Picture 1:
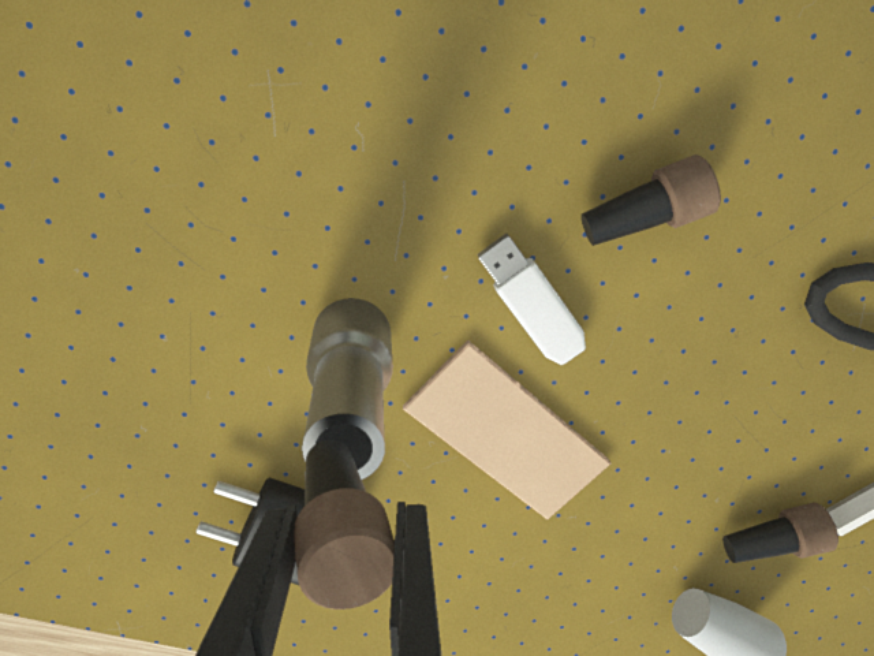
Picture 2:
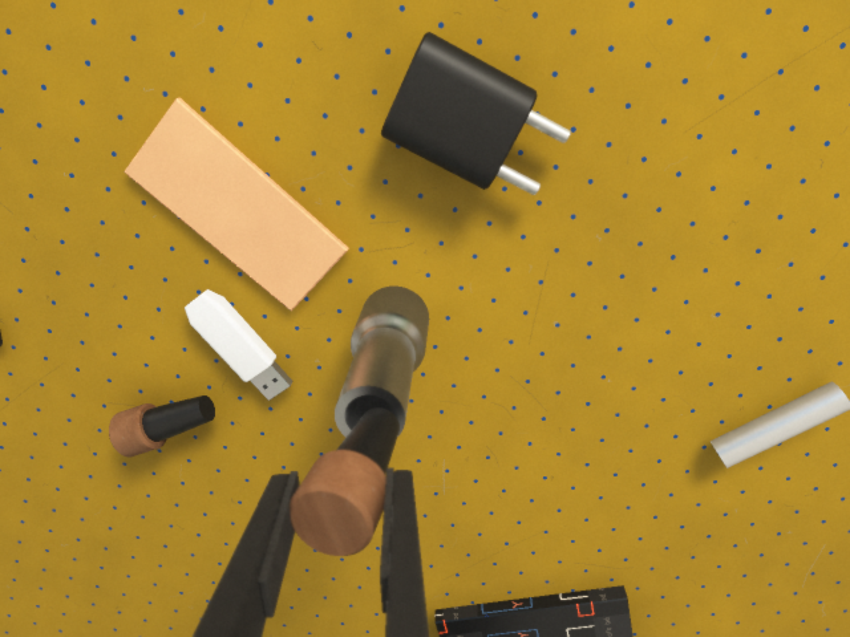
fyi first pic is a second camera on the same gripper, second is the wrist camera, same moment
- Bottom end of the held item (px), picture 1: (328, 459)
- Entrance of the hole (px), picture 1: (343, 448)
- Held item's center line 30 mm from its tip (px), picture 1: (343, 539)
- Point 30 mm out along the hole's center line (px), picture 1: (338, 527)
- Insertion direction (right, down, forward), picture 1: [-0.09, -0.39, 0.91]
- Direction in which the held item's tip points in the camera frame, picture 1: [-0.25, -0.38, 0.89]
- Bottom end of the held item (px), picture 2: (380, 425)
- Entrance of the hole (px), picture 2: (369, 417)
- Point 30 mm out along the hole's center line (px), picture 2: (352, 485)
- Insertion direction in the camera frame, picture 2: [0.05, -0.39, 0.92]
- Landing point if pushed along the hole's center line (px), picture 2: (382, 417)
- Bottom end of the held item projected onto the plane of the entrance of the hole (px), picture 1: (329, 450)
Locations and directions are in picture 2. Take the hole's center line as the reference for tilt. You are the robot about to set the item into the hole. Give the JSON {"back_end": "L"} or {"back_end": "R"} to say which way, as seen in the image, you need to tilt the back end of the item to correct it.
{"back_end": "R"}
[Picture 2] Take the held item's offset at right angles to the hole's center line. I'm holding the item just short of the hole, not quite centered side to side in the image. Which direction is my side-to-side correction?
Leftward.
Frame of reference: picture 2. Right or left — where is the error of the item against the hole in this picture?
Right
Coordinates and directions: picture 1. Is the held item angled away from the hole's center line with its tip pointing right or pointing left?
Left
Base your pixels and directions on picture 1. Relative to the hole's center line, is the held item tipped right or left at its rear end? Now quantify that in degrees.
Right, 9°
